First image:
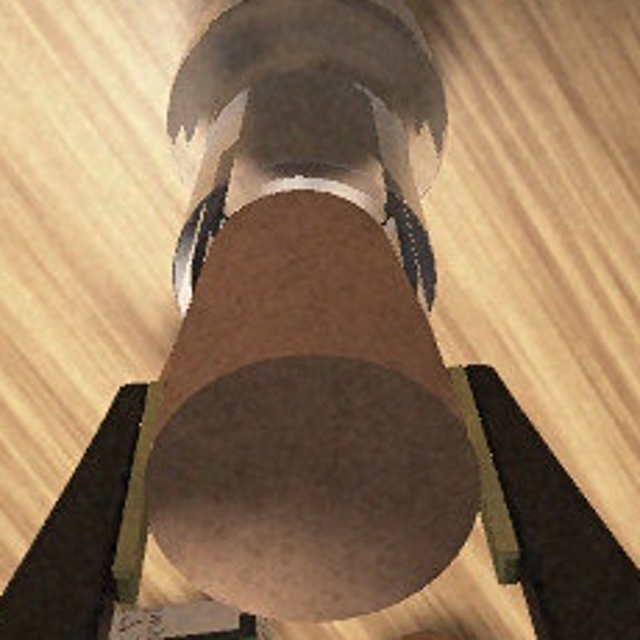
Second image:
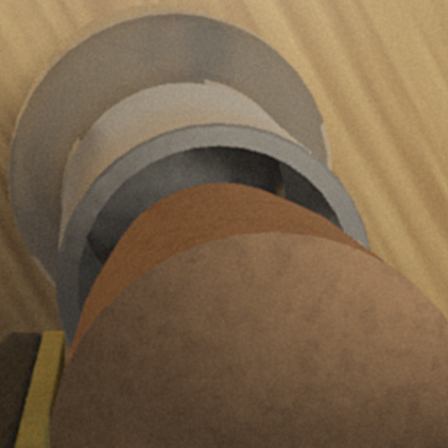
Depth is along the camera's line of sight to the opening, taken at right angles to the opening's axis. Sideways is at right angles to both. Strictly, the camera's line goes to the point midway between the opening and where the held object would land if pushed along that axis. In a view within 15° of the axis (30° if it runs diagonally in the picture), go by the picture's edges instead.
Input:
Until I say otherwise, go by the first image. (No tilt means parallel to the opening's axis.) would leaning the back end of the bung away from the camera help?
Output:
no
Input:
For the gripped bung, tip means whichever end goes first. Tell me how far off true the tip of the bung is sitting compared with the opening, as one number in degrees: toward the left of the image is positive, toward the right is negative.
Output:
2°
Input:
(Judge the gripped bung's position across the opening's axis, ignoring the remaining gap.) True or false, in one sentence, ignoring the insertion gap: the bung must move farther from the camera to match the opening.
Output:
True, it must move farther from the camera.
